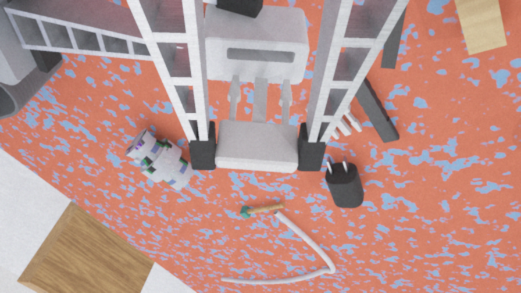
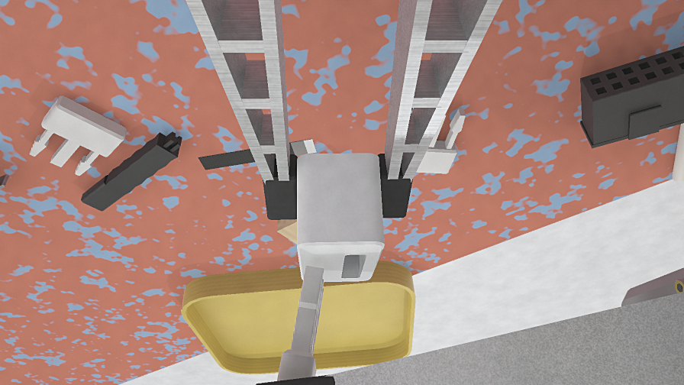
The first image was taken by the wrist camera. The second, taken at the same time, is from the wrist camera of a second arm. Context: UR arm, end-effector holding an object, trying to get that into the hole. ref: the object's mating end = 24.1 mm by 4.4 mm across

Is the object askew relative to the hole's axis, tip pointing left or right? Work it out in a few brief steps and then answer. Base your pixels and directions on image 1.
Tip at [261, 80]
30 mm back along its center line: [257, 150]
If it were straight, that would be at [262, 141]
The difference has a component of 5.7 px left
At about 2.92 px/mm, that's 5.7 / 2.92 = 2.0 mm
Its back end leans asin(2.0 / 30) = 4° that way, so its tip points right
=> Right
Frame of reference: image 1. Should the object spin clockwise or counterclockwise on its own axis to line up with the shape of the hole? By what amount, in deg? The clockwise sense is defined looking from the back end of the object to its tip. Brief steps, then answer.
Across its tip, its midline runs from [232, 78] to [289, 82]
Matched to the hole, that would run from [232, 77] to [289, 83]
So it's rolled about 1° counterclockwise
=> Clockwise, 1°
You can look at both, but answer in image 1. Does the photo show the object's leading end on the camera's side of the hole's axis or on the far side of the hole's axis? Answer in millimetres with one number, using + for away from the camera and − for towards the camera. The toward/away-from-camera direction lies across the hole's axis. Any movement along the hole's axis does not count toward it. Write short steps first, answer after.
Image 1: tip at [261, 80], hole at [260, 55]
Image 2: tip at [315, 278], hole at [353, 267]
Let g be the gap along the axis, d the offset away from image 1's camera, and s the offset to the right in image 1
s ≈ -0.1 mm
In image 1 it looks 9.3 mm out along the axis: 0.64 g + 0.77 d = 9.3
In image 2 it looks 2.6 mm out along the axis: 0.97 g + 0.01 d + 0.24 s = 2.6
Solving: g = 2.6 mm, d = 9.9 mm
=> 9.9
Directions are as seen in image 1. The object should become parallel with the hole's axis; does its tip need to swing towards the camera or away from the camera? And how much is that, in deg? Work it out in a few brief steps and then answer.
If it were straight, the object would be seen about 43° from end-on
It's seen about 53° from end-on
Its back end leans 53 - 43 = 10° away from the camera, so its tip points towards the camera
=> Away, 10°
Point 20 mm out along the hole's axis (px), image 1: [261, 94]
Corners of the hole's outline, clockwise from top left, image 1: [226, 47], [295, 51], [293, 63], [226, 59]
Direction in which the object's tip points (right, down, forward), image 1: [0.05, -0.89, 0.46]
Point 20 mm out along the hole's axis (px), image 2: [356, 346]
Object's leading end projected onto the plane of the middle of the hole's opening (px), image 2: [315, 269]
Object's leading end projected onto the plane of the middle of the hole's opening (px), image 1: [261, 75]
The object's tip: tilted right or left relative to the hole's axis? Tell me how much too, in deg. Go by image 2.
Right, 10°
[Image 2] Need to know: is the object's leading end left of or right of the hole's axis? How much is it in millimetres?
Left, 9.9 mm
